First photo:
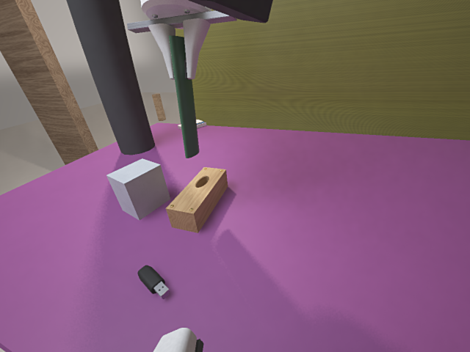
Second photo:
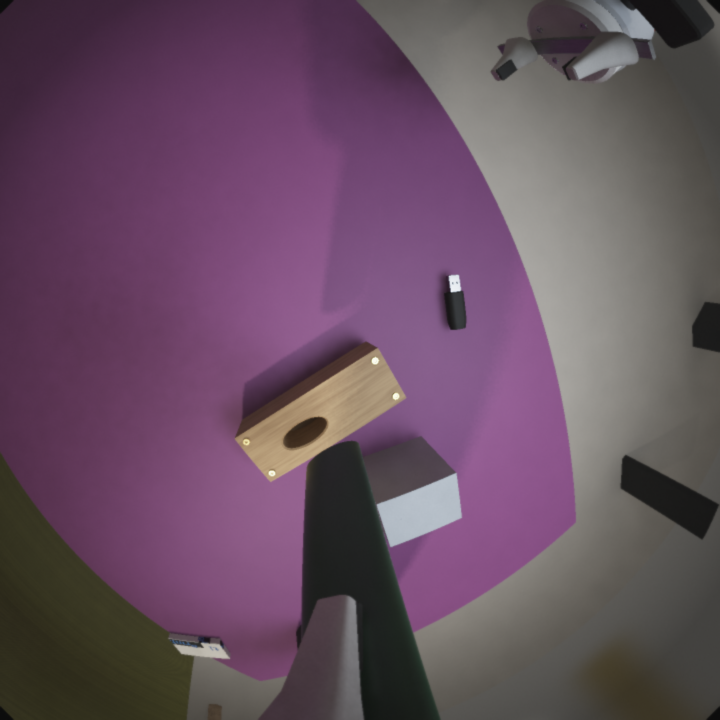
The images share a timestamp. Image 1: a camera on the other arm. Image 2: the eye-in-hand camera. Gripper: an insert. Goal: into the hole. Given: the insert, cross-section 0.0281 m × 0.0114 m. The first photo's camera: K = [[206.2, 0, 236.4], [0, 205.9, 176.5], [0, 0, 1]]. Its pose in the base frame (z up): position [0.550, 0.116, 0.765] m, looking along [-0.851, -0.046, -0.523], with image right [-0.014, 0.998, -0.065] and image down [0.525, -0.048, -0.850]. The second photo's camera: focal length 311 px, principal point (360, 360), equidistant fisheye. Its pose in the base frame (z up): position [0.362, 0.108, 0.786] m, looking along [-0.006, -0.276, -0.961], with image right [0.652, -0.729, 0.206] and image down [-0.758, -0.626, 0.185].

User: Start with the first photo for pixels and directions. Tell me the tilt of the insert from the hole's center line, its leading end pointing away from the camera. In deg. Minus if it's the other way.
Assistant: -3
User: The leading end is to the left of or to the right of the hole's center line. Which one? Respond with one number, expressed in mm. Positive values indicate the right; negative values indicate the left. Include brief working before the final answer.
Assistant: Leading end at (192, 154), hole at (202, 181)
Gap along the axis ≈ 49.1 mm
Pushed straight in, it lands at (199, 186)
Its miss has a component of 4.5 px to the left
Scale that way ≈ 0.73 px/mm
Offset = 4.5 / 0.73 = 6.2 mm
Final answer: -6.2
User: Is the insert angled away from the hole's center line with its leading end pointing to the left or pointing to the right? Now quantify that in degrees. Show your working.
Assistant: Leading end at (192, 154)
50 mm back along its center line: (187, 112)
If it were straight, that would be at (184, 113)
The difference has a component of 3.1 px to the right
At about 0.91 px/mm, that's 3.1 / 0.91 = 3.4 mm
Its rear end leans asin(3.4 / 50) = 4° that way, so its leading end points to the left
Final answer: Left, 4°
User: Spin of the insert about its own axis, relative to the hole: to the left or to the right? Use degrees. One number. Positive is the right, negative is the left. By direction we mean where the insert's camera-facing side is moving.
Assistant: -1
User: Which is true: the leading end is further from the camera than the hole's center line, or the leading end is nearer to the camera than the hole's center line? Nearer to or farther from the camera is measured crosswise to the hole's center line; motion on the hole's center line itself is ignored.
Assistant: Nearer
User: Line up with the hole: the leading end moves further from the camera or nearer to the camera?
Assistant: Further
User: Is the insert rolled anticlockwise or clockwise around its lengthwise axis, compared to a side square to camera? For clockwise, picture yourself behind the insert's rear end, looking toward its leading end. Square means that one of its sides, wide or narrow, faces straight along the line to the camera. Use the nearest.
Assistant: Clockwise
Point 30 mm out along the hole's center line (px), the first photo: (199, 162)
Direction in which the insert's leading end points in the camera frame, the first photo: [0.01, 0.88, 0.47]
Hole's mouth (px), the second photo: (304, 433)
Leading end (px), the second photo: (332, 457)
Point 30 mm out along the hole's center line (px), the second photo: (307, 456)
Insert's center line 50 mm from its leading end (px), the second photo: (339, 531)
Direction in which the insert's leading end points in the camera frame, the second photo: [-0.12, -0.20, 0.97]
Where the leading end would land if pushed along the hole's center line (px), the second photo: (322, 419)
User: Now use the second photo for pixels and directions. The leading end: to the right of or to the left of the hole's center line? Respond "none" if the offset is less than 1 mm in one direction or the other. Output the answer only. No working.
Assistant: Right
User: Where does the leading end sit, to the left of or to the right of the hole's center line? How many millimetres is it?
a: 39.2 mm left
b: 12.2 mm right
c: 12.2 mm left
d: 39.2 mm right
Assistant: b
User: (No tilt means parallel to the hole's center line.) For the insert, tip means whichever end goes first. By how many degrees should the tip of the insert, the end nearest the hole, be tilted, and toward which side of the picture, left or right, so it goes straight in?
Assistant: 5° to the left
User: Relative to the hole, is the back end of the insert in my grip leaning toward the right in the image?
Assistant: No
